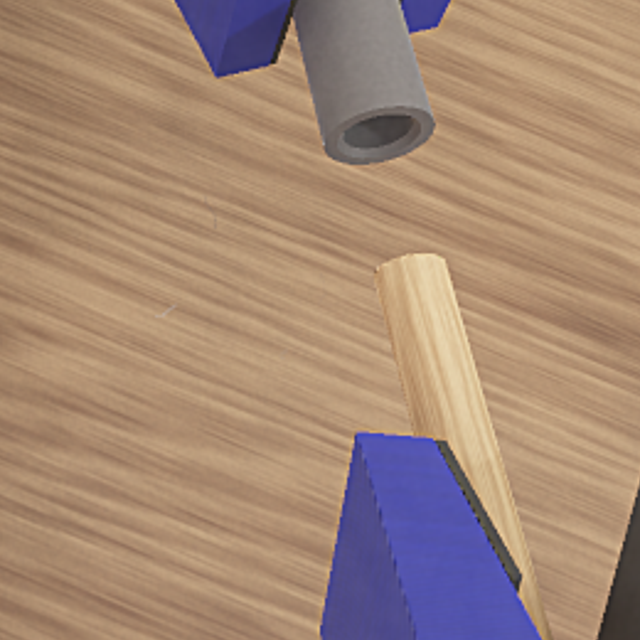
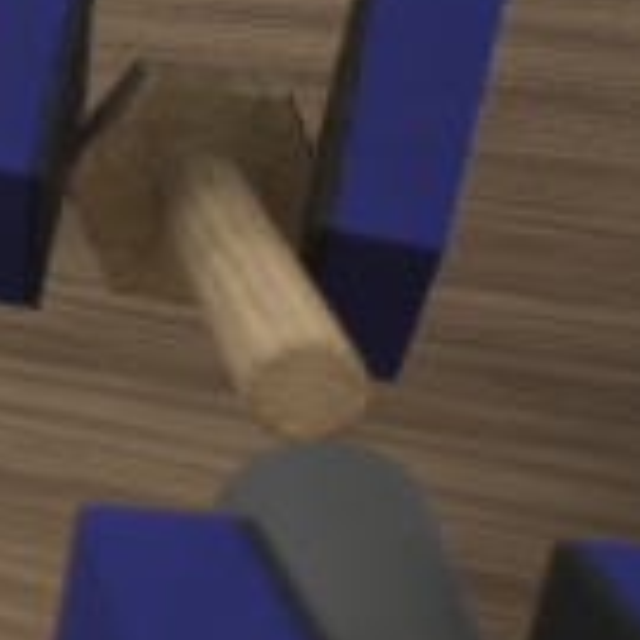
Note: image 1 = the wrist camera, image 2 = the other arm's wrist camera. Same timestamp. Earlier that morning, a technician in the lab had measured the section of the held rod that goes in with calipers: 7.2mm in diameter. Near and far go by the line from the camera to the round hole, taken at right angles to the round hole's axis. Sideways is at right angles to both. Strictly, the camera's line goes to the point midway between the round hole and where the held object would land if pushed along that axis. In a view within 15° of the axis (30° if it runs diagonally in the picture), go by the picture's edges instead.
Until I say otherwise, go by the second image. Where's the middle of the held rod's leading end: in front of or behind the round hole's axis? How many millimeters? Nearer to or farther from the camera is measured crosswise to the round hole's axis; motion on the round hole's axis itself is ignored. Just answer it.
In front, 0.7 mm
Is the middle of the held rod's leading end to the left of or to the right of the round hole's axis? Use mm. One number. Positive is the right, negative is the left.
1.4
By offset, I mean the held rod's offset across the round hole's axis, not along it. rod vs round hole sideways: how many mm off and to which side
1.4 mm, right
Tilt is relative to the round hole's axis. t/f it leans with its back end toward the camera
false
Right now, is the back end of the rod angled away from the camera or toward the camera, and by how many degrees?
Away from the camera, 4 degrees
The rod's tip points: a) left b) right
b
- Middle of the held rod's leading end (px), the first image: (407, 264)
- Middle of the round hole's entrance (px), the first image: (379, 136)
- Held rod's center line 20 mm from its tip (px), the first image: (460, 460)
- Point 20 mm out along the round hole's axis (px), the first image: (423, 303)
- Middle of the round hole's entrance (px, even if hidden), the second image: (320, 535)
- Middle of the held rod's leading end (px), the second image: (307, 392)
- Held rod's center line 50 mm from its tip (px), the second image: (186, 172)
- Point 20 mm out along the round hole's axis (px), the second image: (278, 379)
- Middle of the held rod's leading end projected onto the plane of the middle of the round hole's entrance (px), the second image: (344, 520)
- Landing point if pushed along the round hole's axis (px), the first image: (372, 131)
